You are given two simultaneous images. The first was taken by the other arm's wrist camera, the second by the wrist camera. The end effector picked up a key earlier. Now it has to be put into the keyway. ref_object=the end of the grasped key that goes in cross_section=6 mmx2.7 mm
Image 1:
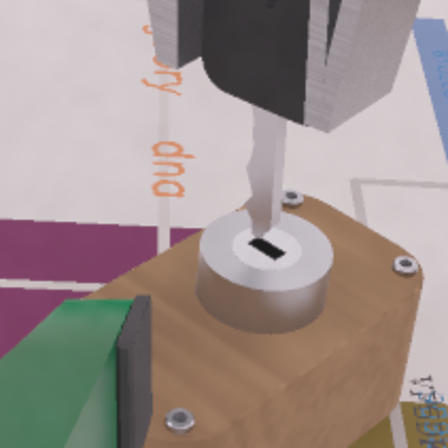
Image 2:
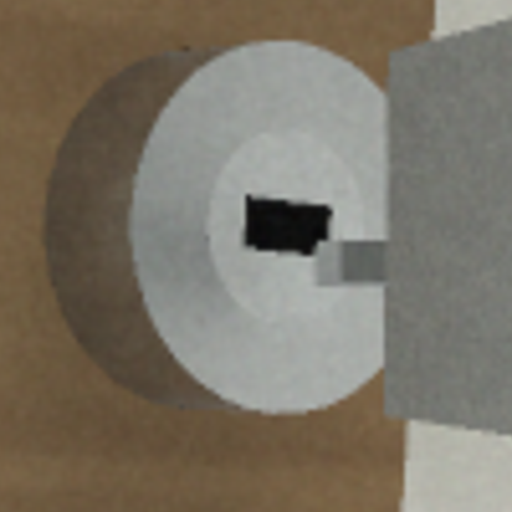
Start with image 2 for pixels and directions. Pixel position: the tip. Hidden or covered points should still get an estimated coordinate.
(328, 264)
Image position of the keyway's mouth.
(287, 227)
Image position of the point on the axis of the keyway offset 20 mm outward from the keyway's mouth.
(501, 221)
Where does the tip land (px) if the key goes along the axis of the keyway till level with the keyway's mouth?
(284, 264)
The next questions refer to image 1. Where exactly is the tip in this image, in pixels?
(260, 233)
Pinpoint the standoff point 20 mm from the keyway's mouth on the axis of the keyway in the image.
(279, 153)
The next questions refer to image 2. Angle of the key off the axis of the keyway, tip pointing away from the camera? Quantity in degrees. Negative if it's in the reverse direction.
3.8
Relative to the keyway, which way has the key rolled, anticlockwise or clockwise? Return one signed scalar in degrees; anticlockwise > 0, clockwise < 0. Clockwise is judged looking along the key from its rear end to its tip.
3.8
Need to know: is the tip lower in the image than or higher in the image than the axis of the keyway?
Lower
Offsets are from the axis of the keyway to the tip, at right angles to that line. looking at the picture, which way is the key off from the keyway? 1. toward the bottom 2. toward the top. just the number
1
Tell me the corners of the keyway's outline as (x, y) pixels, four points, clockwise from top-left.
(246, 195), (331, 206), (328, 258), (242, 248)
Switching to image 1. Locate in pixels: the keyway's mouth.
(266, 248)
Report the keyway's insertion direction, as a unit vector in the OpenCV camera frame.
[-0.11, 0.84, 0.53]
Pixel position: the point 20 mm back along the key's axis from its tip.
(266, 132)
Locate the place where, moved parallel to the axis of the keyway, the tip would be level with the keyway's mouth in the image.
(257, 253)
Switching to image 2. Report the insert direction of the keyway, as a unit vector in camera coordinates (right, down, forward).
[-0.67, 0.01, 0.74]
